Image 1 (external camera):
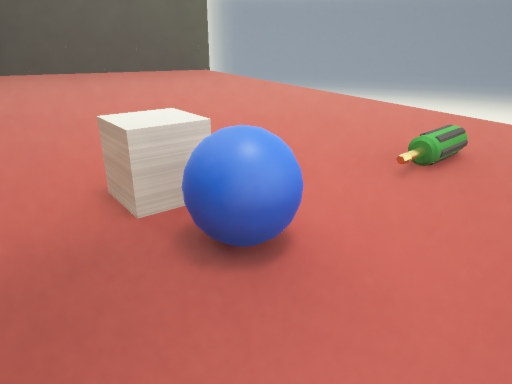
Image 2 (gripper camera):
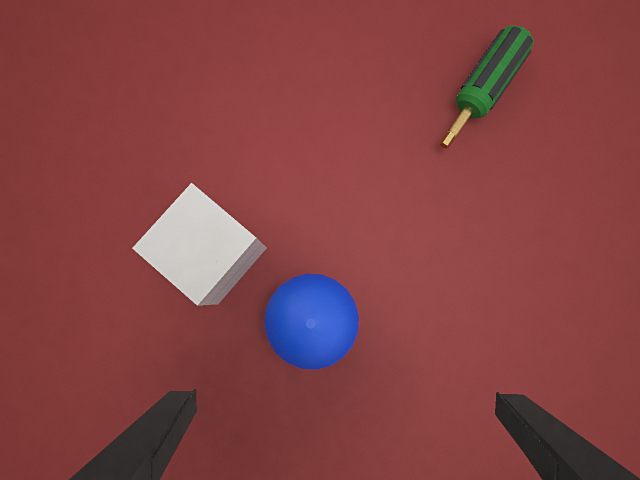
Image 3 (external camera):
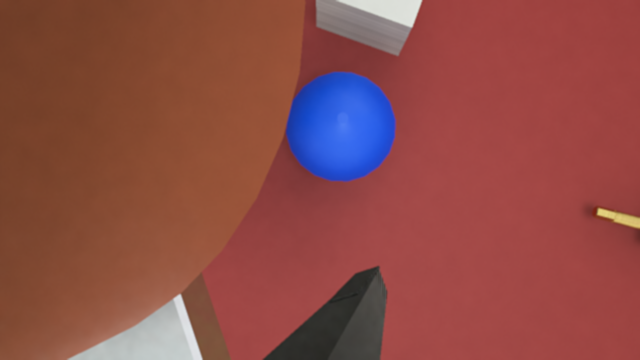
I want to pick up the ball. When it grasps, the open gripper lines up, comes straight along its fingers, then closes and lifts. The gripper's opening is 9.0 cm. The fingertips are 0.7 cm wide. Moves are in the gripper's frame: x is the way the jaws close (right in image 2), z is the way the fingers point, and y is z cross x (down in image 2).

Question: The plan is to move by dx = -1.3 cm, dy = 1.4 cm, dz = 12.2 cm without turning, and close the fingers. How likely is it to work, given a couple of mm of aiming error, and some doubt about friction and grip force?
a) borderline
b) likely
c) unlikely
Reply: b

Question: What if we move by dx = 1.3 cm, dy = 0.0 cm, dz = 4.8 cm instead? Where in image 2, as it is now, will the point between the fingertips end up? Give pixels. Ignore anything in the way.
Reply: (370, 344)

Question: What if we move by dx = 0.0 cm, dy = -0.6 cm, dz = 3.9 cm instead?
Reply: (340, 336)

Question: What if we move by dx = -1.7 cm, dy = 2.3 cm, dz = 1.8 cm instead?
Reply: (294, 437)
